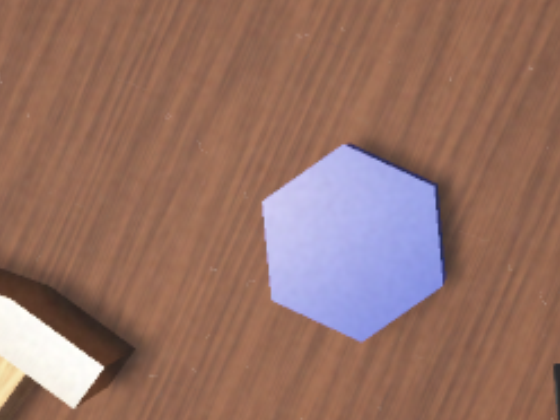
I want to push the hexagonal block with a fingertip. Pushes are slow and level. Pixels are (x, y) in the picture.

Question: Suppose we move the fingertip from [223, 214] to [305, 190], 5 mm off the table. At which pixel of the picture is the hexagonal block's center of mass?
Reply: [356, 240]

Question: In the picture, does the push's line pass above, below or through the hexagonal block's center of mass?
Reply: Above it

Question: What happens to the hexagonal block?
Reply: It slides, and turns clockwise by about 15° (seen from above).
